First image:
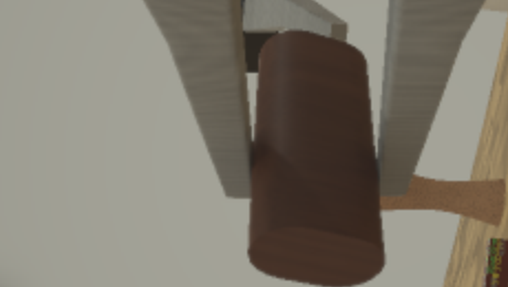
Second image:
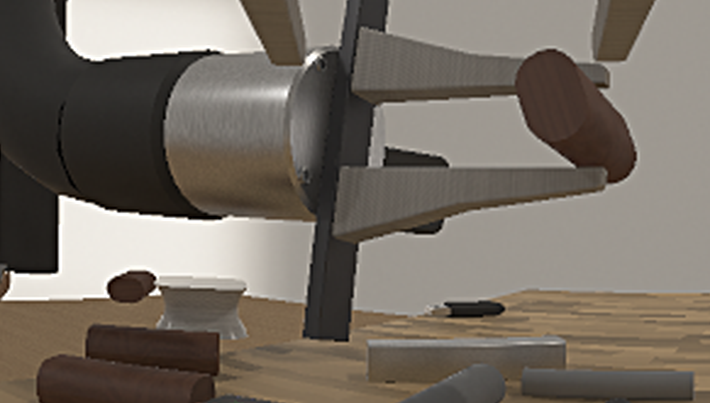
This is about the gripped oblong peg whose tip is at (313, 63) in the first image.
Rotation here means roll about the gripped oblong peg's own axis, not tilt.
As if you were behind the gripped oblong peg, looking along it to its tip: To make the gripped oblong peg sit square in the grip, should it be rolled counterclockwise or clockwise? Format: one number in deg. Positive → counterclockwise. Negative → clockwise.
21

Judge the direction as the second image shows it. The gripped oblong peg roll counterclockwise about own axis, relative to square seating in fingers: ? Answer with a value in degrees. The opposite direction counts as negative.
21

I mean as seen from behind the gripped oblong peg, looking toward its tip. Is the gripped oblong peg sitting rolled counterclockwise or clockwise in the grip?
clockwise

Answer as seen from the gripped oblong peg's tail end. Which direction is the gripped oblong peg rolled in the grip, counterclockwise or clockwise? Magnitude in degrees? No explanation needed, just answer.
clockwise, 21°
